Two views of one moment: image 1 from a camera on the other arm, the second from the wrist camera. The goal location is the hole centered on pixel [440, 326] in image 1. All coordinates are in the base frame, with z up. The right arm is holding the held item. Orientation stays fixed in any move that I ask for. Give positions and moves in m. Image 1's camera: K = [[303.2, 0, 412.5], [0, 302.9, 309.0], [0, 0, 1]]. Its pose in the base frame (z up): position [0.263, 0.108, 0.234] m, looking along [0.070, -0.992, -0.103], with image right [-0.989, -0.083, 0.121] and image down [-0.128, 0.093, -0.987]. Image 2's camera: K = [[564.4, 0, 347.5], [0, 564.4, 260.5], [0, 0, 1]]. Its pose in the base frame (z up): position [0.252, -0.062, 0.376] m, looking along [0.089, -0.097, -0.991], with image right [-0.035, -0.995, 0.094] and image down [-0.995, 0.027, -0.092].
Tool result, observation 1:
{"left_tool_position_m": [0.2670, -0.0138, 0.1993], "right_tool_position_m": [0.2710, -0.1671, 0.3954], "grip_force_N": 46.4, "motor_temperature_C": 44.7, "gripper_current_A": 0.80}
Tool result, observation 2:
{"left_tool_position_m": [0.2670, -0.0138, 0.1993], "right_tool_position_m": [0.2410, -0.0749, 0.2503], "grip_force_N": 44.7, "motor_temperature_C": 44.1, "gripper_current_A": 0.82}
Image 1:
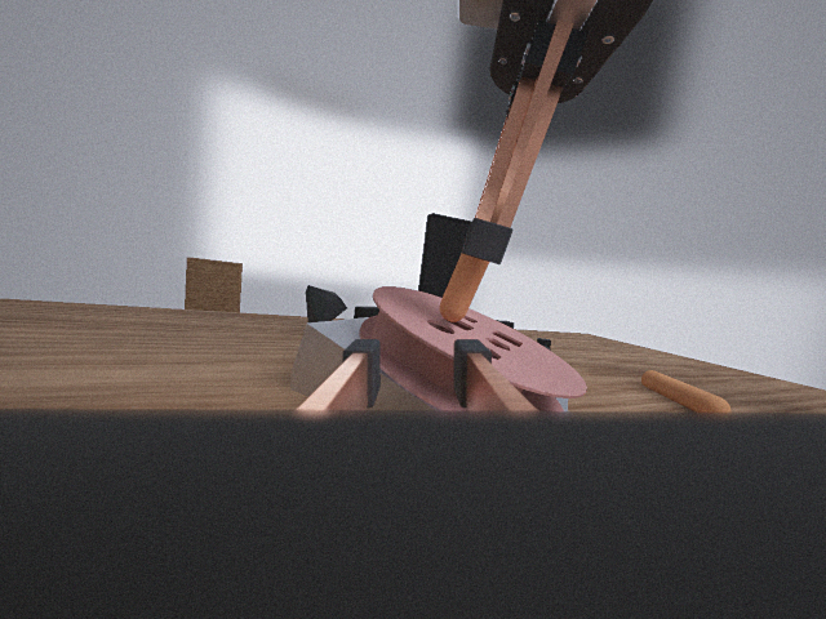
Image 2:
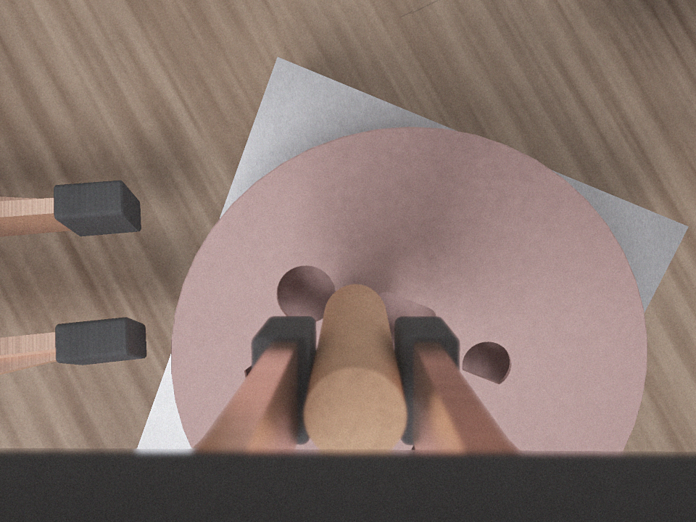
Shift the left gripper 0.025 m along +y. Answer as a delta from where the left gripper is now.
[0.0000, 0.0250, 0.0000]
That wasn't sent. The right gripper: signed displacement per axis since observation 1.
[-0.0300, 0.0922, -0.1451]
